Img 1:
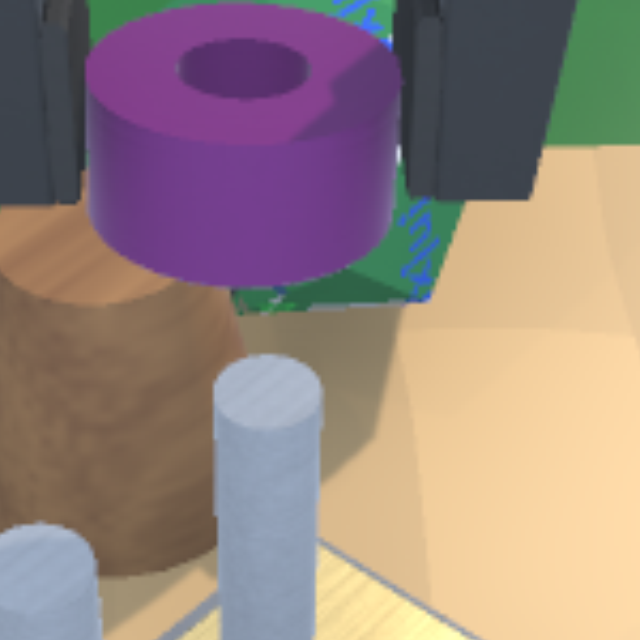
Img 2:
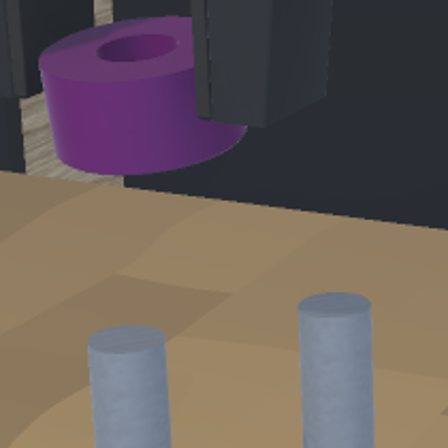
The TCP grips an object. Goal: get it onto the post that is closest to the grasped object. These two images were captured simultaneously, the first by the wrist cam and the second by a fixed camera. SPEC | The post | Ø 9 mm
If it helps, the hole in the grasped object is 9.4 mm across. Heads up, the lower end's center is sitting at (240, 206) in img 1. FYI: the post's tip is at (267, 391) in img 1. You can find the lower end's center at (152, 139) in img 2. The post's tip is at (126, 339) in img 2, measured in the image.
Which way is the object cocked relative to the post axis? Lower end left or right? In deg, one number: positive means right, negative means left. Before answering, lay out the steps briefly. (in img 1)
Lower end at (240, 206)
10 mm back along its center line: (243, 82)
If it were straight, that would be at (238, 90)
The difference has a component of 4.5 px right
At about 14.55 px/mm, that's 4.5 / 14.55 = 0.3 mm
Its upper end leans asin(0.3 / 10) = 2° that way, so its lower end points left
Answer: -2
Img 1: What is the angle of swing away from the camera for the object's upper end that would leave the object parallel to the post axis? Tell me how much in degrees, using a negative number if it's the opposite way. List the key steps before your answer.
If it were straight, the object would be seen about 52° from end-on
It's seen about 59° from end-on
Its upper end leans 59 - 52 = 7° away from the camera, so its lower end points toward the camera
Answer: -7
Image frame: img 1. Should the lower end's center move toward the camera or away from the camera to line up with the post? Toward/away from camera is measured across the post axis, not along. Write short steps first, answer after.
Img 1: lower end at (240, 206), post at (267, 391)
Img 2: lower end at (152, 139), post at (126, 339)
Let g be the gap along the axis, d the offset away from img 1's camera, and s the offset to the right in img 1
s ≈ -1.9 mm
In img 1 it looks 13.3 mm out along the axis: 0.72 g + 0.69 d + 0.01 s = 13.3
In img 2 it looks 22.7 mm out along the axis: 0.93 g - 0.3 d + 0.21 s = 22.7
Solving: g = 23.2 mm, d = -4.9 mm
Answer: Away
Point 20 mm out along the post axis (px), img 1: (267, 198)
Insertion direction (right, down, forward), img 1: [0.03, 0.84, 0.54]
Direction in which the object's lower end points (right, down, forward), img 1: [-0.01, 0.90, 0.43]
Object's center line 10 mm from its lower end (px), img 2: (138, 56)
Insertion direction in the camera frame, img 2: [-0.01, 0.94, 0.34]
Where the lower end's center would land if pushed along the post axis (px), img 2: (163, 326)
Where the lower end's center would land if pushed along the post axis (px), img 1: (243, 435)
